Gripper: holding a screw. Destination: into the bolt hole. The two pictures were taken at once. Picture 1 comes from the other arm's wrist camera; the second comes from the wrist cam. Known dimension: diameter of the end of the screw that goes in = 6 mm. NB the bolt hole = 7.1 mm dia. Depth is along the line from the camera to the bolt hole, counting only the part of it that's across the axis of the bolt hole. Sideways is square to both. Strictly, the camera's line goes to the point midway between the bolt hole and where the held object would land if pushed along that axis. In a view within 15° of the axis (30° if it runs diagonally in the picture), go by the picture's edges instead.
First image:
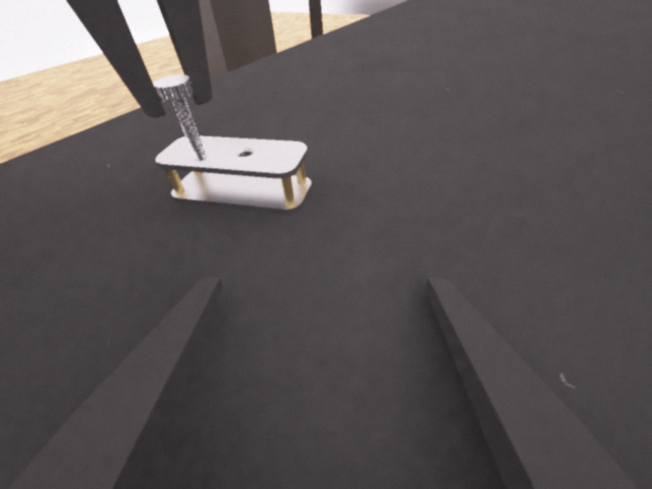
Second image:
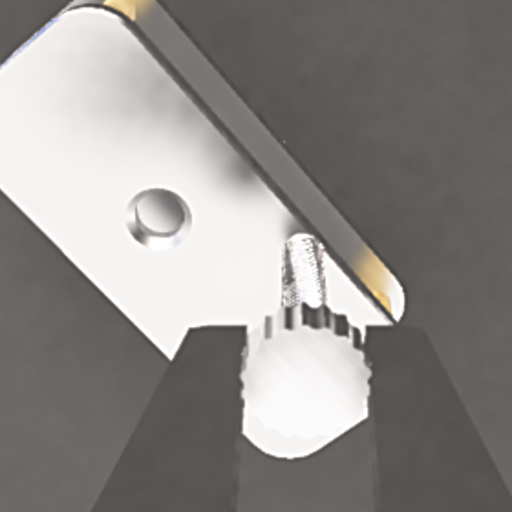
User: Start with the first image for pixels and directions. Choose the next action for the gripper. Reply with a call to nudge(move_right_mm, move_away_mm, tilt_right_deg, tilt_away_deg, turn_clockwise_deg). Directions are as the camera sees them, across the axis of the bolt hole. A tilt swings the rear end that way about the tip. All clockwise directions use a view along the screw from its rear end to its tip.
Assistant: nudge(20.8, 1.7, 1, 1, 0)
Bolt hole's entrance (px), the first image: [245, 152]
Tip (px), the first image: [201, 159]
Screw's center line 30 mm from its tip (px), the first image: [176, 93]
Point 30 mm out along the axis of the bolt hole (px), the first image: [228, 88]
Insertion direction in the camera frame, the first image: [0.07, 0.72, 0.69]
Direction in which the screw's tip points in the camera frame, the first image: [0.07, 0.71, 0.70]
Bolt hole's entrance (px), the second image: [158, 219]
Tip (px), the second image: [302, 252]
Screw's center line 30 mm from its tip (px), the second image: [305, 360]
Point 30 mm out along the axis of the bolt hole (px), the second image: [122, 321]
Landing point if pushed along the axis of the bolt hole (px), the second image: [303, 245]
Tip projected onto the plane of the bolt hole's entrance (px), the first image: [203, 163]
